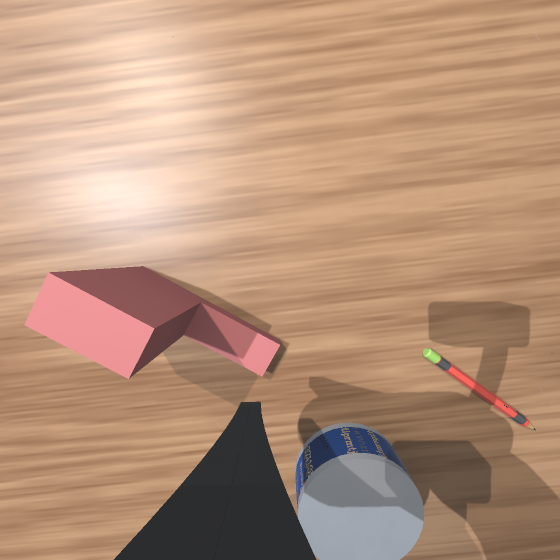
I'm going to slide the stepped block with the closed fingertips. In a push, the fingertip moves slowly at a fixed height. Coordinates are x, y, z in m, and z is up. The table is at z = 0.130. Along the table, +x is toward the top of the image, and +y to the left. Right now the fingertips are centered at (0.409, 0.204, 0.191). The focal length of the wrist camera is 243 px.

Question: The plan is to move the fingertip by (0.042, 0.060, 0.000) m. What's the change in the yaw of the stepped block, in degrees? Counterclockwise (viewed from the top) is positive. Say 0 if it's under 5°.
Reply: 0

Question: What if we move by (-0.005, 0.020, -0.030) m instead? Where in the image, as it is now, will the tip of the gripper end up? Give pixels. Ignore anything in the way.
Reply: (226, 385)

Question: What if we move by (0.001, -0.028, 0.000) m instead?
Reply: (304, 404)

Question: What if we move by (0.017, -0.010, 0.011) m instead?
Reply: (269, 387)

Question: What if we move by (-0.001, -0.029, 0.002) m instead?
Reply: (306, 411)

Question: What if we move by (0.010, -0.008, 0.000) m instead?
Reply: (266, 388)

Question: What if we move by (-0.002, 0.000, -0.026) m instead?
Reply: (256, 384)

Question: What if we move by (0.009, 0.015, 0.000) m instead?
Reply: (223, 389)
